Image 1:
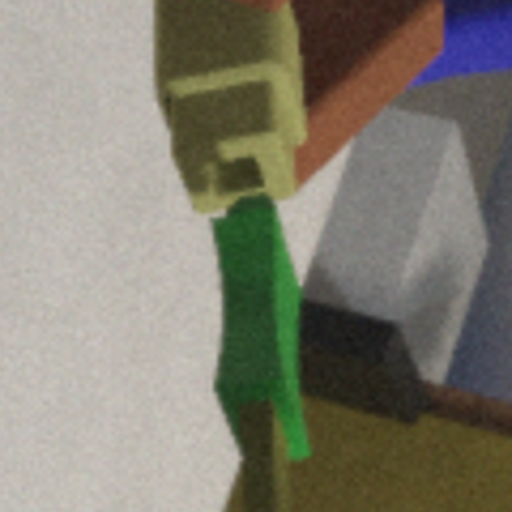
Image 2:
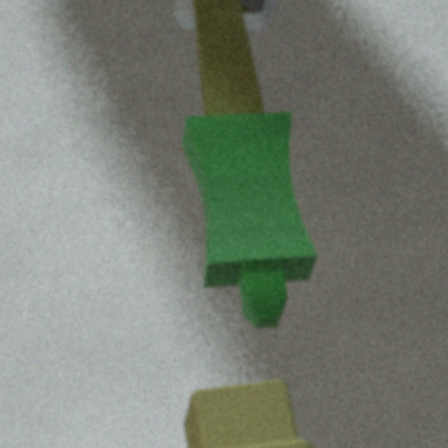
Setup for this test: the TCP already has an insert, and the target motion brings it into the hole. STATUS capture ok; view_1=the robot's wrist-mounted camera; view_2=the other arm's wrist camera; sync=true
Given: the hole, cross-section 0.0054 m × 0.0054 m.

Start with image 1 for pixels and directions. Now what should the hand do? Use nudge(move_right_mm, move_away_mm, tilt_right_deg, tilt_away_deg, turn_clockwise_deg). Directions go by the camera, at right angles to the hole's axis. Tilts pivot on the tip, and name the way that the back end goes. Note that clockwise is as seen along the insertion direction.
nudge(-1.9, 5.7, 1, 2, -1)
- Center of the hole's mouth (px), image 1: (234,177)
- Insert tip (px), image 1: (254,202)
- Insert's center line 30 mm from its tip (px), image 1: (264,464)
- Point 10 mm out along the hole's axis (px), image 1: (238,255)
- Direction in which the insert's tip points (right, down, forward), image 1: [0.03, -0.81, 0.59]
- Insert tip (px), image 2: (268,323)
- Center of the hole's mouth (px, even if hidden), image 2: (233,401)
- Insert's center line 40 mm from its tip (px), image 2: (220,28)
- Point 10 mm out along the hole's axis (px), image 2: (217,322)
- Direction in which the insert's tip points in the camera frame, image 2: [0.15, 0.95, -0.27]
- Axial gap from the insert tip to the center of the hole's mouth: 8 mm
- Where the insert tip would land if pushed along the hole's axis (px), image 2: (281,386)
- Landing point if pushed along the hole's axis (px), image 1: (251,140)

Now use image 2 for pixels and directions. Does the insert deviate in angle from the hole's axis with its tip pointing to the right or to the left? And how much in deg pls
Left, 2°

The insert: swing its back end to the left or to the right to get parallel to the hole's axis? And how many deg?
Left, 2°

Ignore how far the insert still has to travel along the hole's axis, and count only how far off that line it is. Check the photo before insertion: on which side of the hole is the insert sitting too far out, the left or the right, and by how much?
The right, 6 mm

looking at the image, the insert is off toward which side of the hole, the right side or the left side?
the right side
